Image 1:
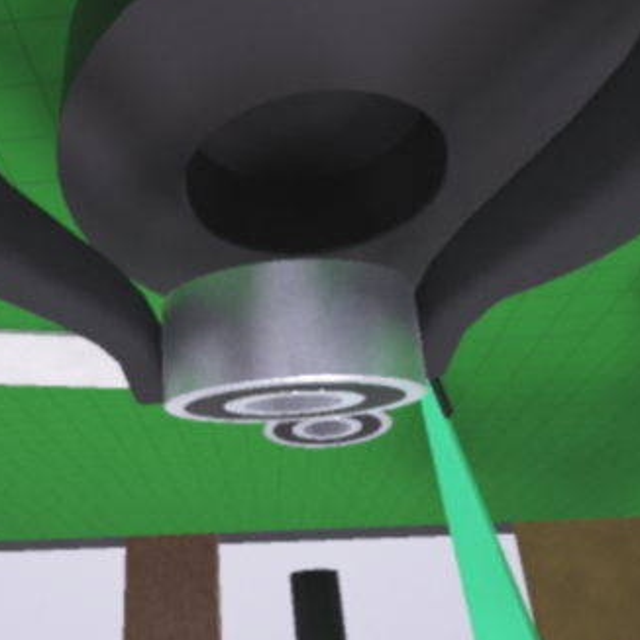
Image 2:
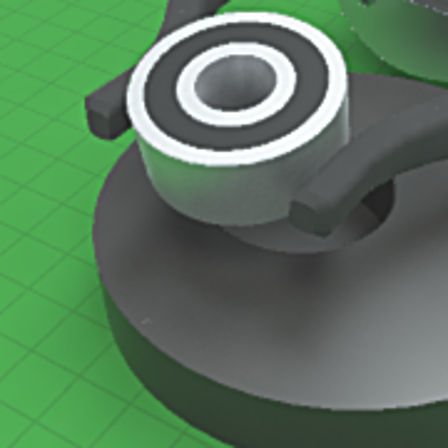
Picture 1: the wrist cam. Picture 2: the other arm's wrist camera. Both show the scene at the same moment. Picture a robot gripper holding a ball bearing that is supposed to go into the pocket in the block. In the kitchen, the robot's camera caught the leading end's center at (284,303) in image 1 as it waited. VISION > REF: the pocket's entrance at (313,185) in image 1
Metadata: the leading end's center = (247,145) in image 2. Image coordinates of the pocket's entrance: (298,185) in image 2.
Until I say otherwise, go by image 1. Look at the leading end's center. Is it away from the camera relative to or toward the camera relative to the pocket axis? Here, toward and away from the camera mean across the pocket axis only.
away
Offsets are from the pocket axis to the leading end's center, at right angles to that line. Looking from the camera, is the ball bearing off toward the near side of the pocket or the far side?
Far side
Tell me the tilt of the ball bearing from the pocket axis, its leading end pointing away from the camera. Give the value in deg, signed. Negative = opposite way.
-11
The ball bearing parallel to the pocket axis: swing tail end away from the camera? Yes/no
no
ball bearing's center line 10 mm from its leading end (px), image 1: (289,360)
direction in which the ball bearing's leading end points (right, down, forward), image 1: [-0.04, -0.95, 0.31]
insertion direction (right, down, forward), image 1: [-0.02, -0.88, 0.48]
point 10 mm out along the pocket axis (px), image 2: (299,149)
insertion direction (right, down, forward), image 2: [0.00, 0.71, 0.71]
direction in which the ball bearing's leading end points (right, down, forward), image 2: [0.10, 0.58, 0.81]
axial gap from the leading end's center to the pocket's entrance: 16 mm
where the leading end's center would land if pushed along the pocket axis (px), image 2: (249,204)
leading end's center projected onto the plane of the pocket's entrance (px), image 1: (278,226)
